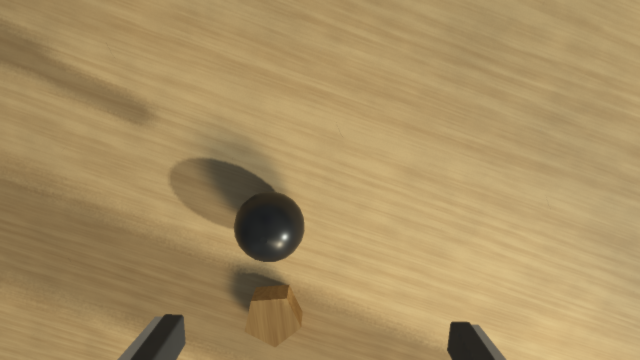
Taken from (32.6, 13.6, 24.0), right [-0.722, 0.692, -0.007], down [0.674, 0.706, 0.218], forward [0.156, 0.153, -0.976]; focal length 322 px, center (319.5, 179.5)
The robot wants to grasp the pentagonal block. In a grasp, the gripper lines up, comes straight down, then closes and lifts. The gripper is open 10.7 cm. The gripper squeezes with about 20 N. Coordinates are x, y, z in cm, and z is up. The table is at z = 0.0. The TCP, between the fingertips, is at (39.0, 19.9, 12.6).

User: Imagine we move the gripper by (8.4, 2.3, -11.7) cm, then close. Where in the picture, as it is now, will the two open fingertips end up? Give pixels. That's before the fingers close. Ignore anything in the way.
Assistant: (198, 313) and (330, 316)

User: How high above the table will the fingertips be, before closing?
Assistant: 0.9 cm

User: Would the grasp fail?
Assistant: No
